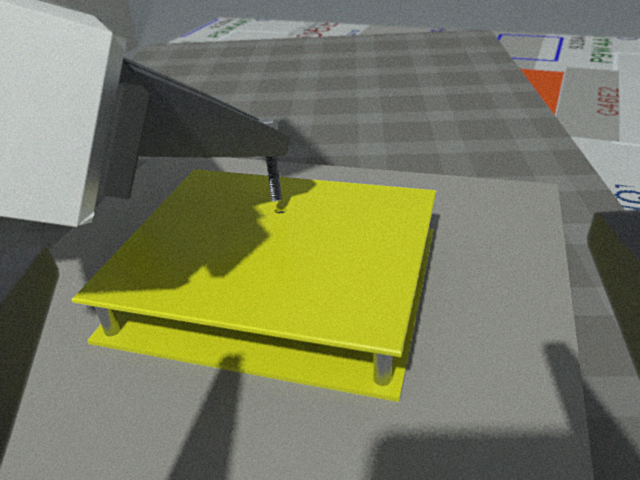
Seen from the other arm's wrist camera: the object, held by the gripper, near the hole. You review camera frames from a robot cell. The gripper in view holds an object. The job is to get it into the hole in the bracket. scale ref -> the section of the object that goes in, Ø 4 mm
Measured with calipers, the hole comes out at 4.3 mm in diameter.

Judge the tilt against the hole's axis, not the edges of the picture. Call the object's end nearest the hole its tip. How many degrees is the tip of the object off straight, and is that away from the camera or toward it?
9°, toward the camera
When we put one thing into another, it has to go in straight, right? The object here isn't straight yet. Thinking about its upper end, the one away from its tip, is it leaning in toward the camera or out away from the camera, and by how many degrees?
Out away from the camera, 9 degrees.
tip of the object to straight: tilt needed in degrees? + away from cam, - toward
+9°
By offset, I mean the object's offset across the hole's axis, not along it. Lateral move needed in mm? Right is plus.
1.0 mm
